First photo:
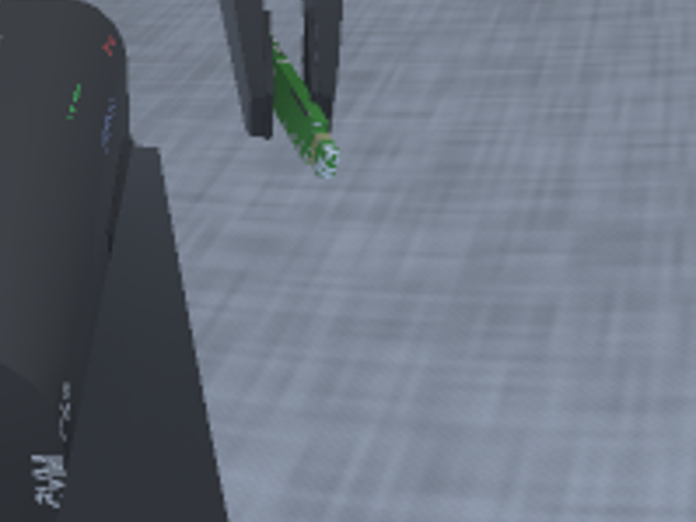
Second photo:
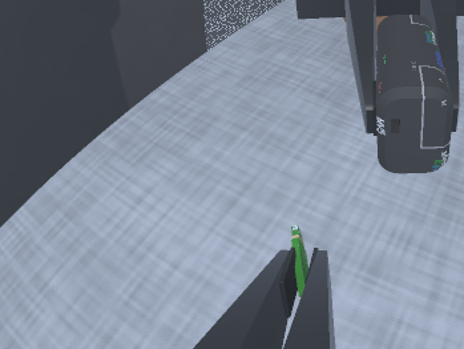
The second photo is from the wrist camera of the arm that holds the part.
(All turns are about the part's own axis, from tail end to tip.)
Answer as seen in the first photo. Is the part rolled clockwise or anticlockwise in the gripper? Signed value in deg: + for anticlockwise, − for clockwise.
-10
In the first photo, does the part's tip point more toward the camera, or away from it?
toward
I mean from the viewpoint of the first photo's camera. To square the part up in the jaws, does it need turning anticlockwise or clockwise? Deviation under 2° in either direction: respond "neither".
anticlockwise
